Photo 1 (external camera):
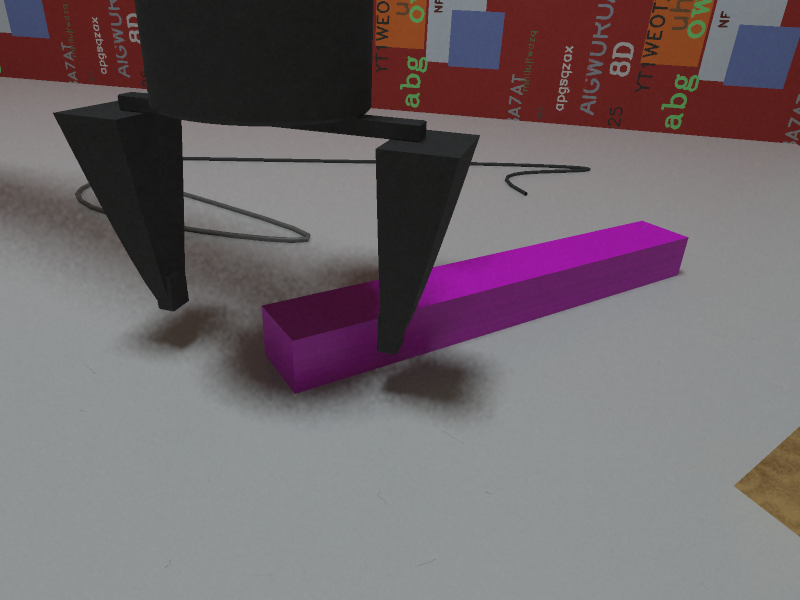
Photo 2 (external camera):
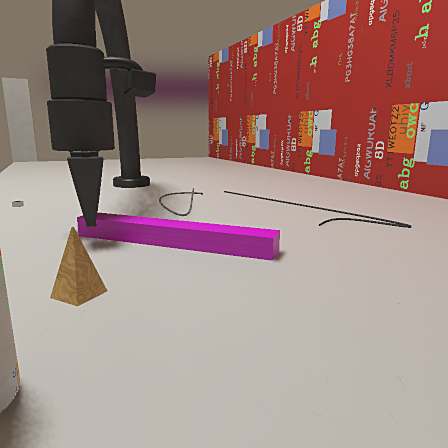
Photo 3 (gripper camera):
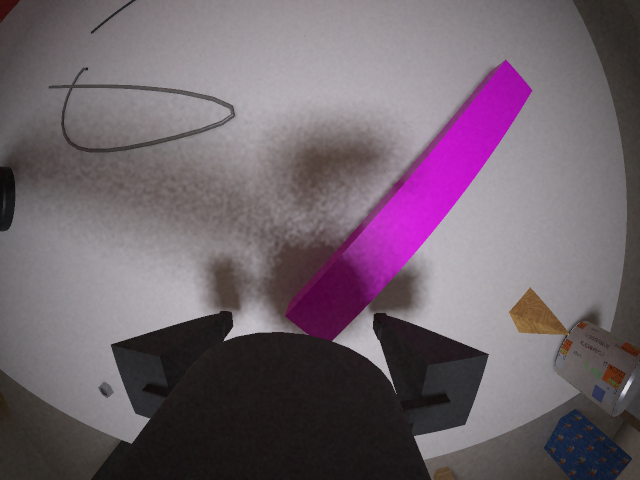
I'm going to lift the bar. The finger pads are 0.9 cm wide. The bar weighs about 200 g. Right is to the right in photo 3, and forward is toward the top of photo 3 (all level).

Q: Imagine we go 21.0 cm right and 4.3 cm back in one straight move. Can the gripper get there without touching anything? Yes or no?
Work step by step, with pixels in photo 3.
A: Path of the gripper's tip: (301, 322) to (537, 344)
Height above the table: 2.1 cm to 2.1 cm
After 4.9 cm, a finger hits the bar at (303, 330).
Answer: No
